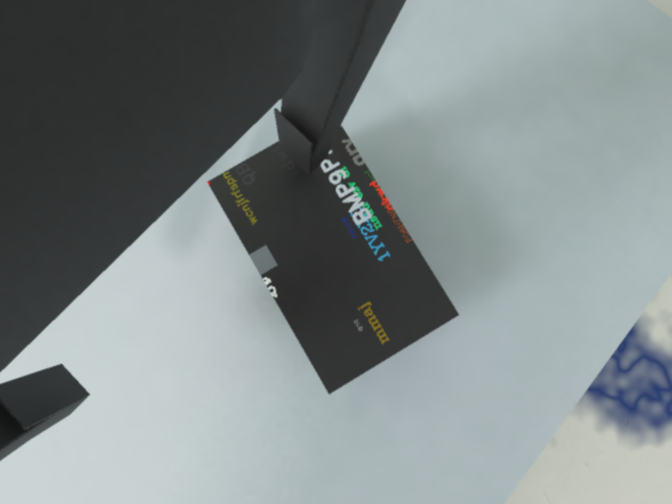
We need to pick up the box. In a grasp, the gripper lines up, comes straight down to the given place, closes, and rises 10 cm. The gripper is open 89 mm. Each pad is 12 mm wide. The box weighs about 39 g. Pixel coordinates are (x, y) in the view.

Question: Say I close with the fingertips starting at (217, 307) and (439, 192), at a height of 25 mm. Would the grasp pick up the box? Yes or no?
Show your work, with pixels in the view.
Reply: Way in: clear.
The fingers overlap it by 17 mm from their tips.
Width at the pads: 47 mm
Once gripped, the pads press on it head-on.
Weight: about 39 g
Center of mass: (327, 251), 1 mm horizontally from the middle of where it's gripped
The pads can hold that.
Answer: Yes
